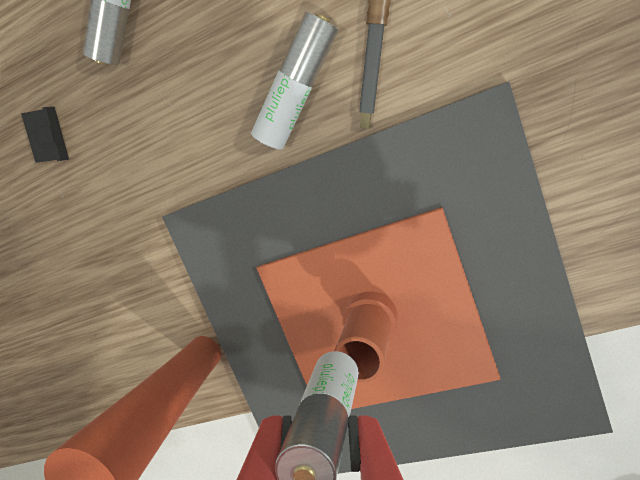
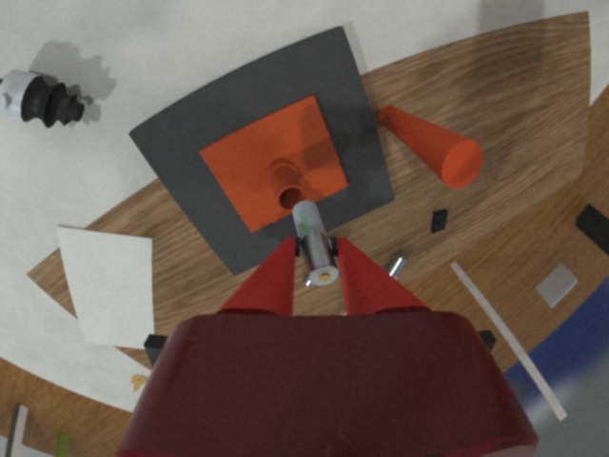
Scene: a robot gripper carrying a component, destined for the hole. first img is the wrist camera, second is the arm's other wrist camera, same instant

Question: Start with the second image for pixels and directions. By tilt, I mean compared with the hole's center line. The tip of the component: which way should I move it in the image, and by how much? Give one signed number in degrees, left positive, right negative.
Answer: 5°
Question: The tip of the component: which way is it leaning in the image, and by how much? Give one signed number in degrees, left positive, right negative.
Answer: -5°
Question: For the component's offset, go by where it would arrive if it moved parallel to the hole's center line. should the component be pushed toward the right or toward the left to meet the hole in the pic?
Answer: toward the left
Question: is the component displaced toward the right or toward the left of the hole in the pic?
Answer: toward the right
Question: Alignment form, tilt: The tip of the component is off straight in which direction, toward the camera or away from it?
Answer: The tip is off straight by 4° toward the camera.
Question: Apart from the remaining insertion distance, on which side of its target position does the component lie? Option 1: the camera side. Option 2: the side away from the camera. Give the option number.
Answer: 2
